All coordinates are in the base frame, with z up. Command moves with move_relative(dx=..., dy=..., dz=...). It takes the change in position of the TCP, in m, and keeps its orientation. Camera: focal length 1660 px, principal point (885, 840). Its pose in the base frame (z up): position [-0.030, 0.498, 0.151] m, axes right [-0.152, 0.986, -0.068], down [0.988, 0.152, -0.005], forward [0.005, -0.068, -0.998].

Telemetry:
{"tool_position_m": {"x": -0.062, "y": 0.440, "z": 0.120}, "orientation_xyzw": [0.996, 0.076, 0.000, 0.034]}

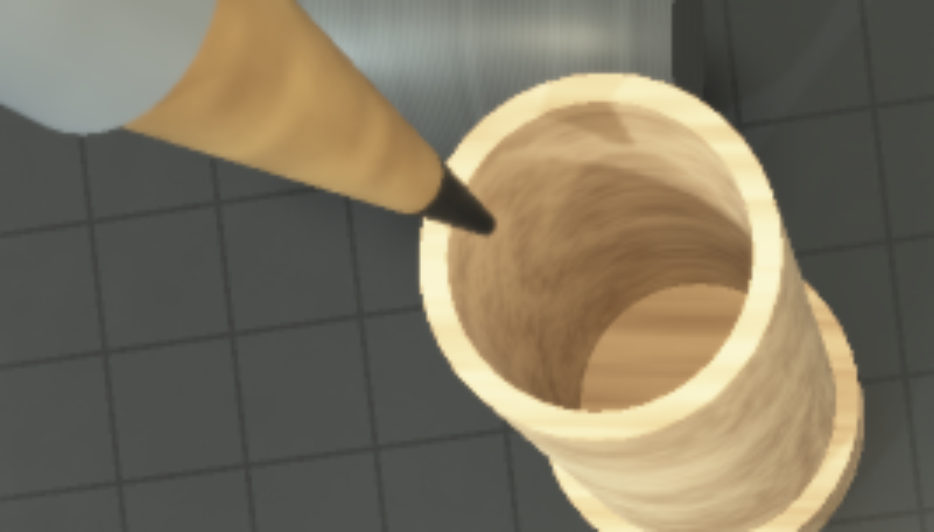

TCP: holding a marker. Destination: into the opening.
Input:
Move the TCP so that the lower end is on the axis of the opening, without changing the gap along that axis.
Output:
move_relative(dx=0.000, dy=0.007, dz=0.000)

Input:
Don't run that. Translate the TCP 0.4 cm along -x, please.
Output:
move_relative(dx=-0.004, dy=0.000, dz=0.000)
